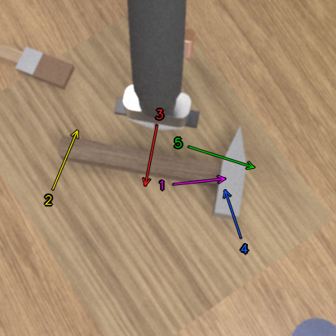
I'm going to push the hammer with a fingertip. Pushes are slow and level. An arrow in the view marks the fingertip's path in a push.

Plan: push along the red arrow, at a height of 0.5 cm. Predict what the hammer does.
It slides, and turns counterclockwise by about 30° (seen from above).
